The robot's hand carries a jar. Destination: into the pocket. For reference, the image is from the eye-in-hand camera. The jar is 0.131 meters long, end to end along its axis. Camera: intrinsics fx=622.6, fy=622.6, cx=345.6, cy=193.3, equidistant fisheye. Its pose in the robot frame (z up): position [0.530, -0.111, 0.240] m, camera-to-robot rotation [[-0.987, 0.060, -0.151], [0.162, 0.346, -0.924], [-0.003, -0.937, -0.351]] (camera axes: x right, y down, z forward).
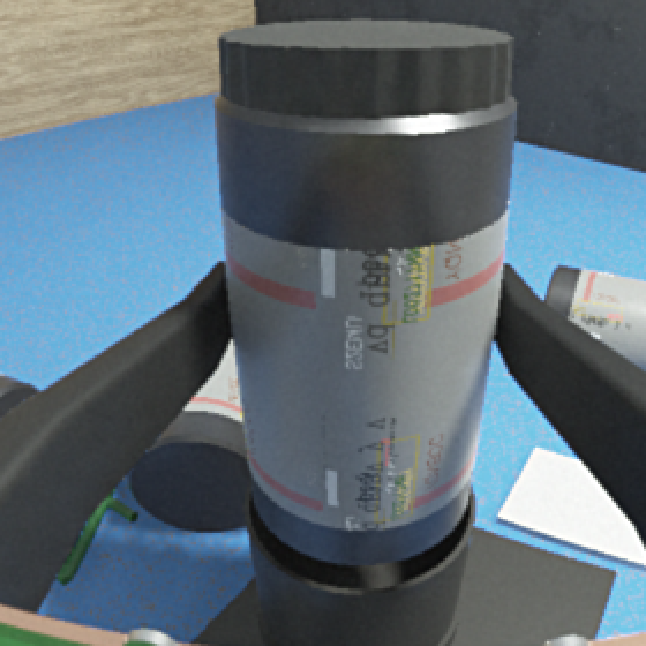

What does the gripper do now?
It's lined up and straight, so guide it straight in.
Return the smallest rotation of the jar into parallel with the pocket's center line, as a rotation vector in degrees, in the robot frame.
[0, 0, 0]
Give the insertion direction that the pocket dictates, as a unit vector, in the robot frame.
[0.00, 0.00, -1.00]
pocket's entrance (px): (360, 499)
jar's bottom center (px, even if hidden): (360, 484)
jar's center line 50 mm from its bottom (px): (363, 352)
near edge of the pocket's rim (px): (358, 589)
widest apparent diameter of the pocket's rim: 222 px
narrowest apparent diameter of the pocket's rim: 160 px
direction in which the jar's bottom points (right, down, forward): [0.00, 0.94, 0.35]
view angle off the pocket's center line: 41°
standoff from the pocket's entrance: 9.1 mm
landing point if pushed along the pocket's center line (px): (360, 503)
